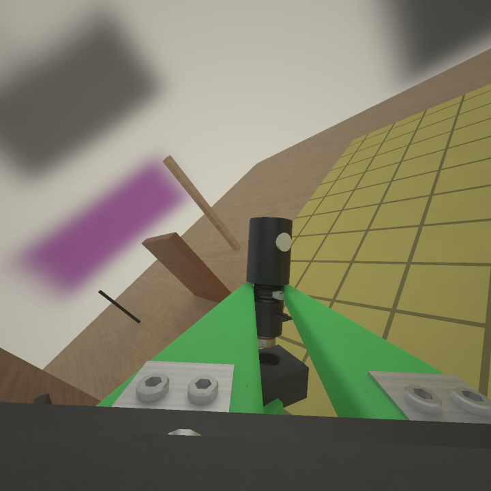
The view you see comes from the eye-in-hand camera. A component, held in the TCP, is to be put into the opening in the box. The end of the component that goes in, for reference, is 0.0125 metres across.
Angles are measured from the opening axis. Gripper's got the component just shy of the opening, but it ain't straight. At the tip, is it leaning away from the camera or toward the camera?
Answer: Toward
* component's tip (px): (264, 343)
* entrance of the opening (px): (268, 358)
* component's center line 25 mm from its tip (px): (266, 297)
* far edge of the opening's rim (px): (268, 352)
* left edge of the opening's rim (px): (256, 357)
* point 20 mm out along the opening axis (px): (270, 323)
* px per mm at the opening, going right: 1.8
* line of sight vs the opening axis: 60 degrees
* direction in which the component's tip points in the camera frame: [-0.06, 1.00, -0.01]
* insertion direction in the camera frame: [-0.05, 0.99, 0.09]
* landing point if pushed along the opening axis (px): (263, 357)
